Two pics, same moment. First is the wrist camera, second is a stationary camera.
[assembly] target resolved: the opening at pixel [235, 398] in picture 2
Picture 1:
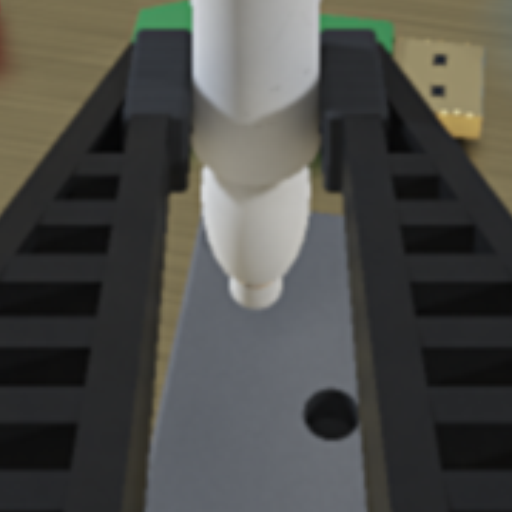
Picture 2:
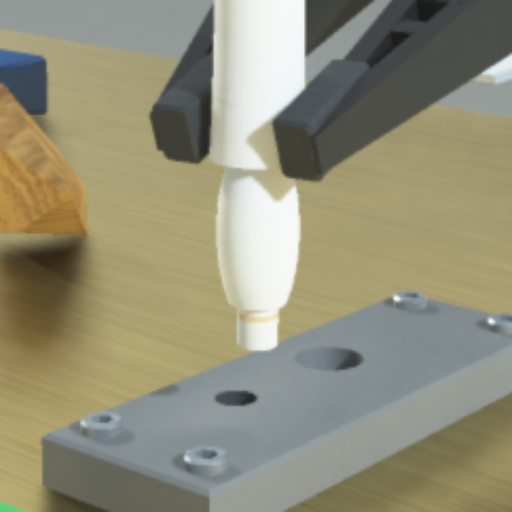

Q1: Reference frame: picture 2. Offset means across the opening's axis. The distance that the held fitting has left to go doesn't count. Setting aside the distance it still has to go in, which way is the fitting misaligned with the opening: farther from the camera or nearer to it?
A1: Nearer

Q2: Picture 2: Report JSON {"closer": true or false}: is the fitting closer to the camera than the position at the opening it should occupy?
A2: {"closer": true}

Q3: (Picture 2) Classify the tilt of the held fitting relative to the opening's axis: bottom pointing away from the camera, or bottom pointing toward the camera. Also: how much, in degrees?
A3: 0°

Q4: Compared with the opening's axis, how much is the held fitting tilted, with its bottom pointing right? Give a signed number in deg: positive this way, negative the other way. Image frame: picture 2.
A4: 0

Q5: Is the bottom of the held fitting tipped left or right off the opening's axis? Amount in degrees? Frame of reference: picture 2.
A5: 0°
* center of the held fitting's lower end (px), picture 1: [255, 288]
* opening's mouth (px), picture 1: [331, 414]
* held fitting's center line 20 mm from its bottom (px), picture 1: [255, 165]
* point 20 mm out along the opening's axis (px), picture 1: [337, 302]
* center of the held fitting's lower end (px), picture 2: [257, 344]
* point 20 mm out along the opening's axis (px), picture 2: [236, 258]
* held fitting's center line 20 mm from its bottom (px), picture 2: [258, 194]
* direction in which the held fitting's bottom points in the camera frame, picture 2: [-0.02, 0.97, 0.24]
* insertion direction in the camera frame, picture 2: [-0.02, 0.97, 0.24]
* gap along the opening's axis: 11 mm
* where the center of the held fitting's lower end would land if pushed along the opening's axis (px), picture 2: [256, 427]
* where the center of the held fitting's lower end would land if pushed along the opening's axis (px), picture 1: [255, 350]
